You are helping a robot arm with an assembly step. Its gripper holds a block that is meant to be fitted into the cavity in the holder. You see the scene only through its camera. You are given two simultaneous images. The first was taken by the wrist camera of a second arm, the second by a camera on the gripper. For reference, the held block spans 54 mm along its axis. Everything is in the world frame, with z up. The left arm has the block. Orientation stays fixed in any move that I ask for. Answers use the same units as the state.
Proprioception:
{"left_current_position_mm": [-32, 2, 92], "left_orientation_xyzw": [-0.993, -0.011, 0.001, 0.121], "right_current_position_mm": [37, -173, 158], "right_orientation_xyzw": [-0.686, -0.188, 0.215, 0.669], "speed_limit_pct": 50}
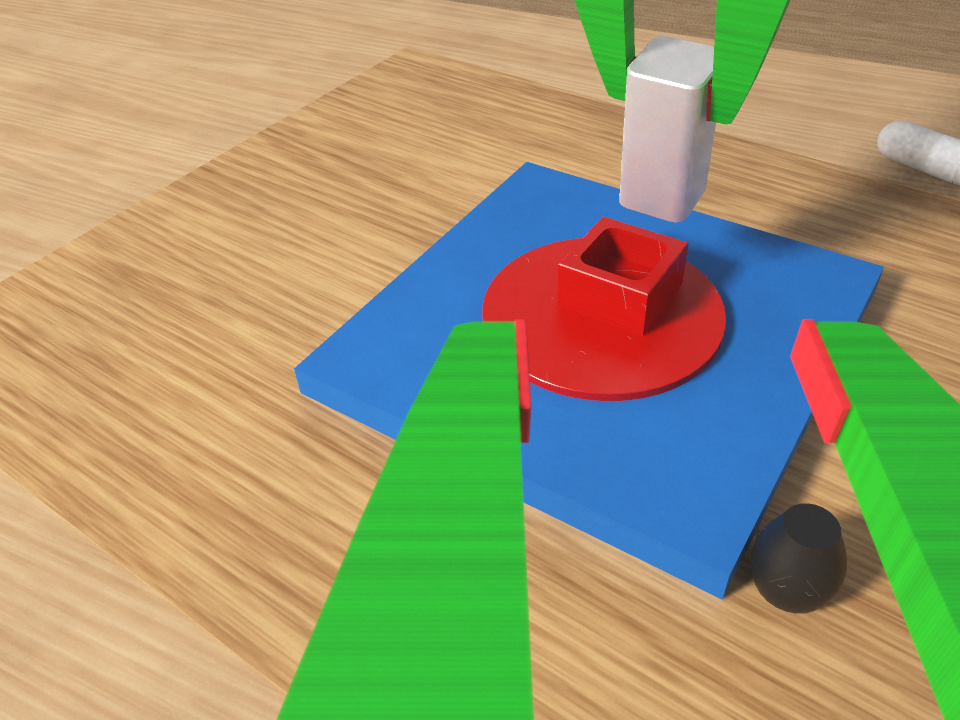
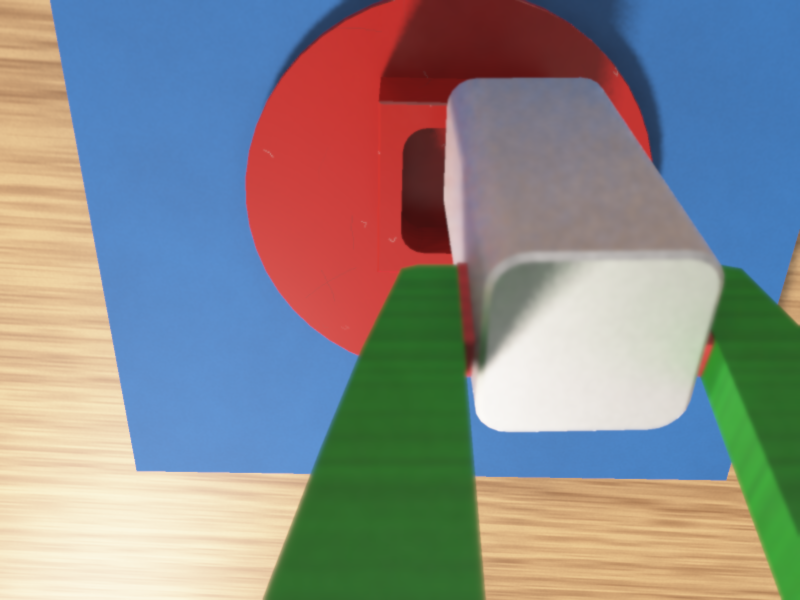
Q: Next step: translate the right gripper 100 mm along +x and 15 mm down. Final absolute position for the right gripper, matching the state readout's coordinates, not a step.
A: [137, -173, 143]
